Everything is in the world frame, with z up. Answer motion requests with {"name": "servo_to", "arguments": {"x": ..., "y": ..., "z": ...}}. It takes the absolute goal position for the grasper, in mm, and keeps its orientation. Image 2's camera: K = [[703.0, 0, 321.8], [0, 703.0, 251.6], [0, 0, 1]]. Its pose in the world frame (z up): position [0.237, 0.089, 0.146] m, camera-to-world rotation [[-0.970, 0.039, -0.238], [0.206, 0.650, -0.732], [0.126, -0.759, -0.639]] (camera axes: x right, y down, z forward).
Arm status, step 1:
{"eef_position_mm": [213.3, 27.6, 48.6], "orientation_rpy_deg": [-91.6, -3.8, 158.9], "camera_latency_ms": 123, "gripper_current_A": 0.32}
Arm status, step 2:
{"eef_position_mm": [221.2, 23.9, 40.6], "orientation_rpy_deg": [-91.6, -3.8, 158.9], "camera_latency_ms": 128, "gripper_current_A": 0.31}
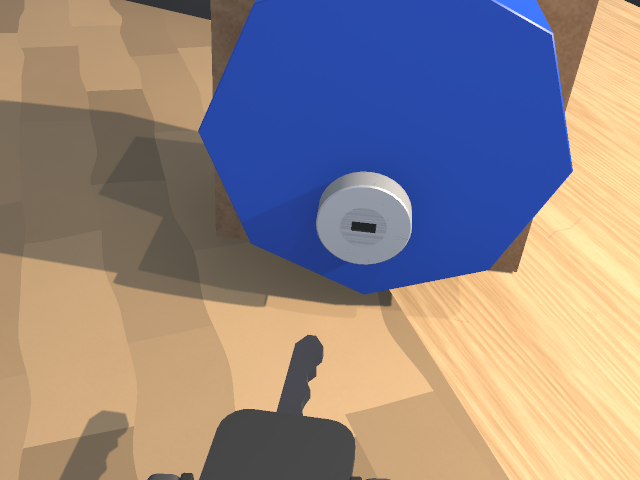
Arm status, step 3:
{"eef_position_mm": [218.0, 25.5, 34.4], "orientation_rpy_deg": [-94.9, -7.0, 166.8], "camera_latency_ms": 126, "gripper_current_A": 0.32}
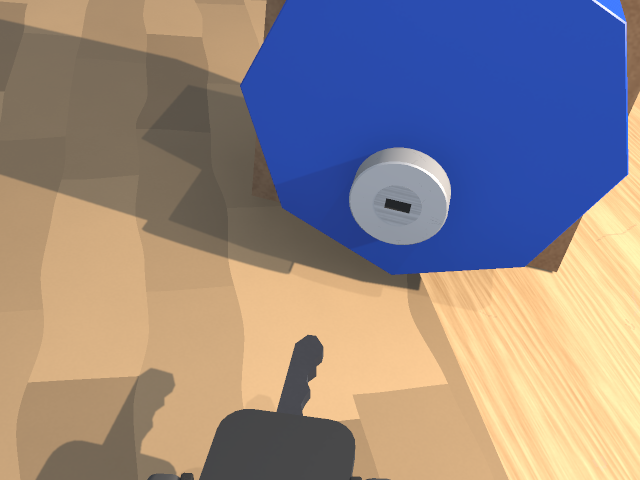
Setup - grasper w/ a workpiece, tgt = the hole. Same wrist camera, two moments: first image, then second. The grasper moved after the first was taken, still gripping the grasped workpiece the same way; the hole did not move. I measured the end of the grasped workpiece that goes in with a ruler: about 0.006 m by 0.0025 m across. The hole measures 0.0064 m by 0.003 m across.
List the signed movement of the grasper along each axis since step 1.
[4.7, -2.1, -14.2]
